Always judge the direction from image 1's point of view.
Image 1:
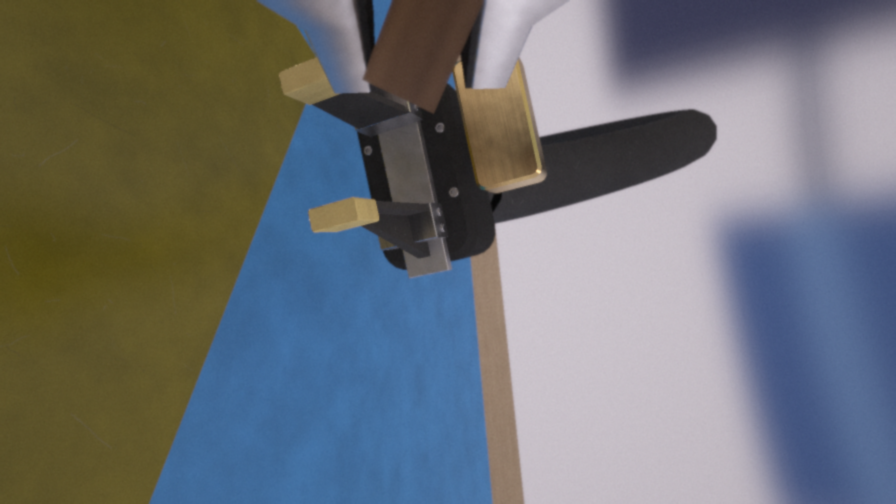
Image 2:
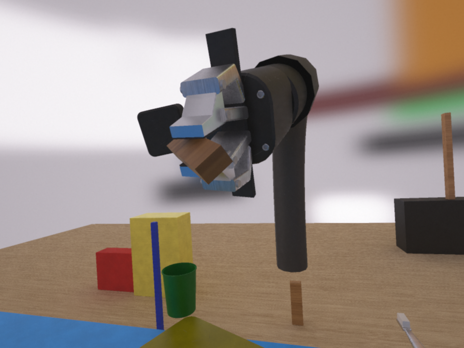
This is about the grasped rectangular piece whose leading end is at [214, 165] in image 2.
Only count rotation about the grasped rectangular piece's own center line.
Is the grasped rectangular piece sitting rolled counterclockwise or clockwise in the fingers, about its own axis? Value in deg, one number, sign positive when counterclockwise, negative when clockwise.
-26.6
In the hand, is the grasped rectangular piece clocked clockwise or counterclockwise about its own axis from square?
clockwise
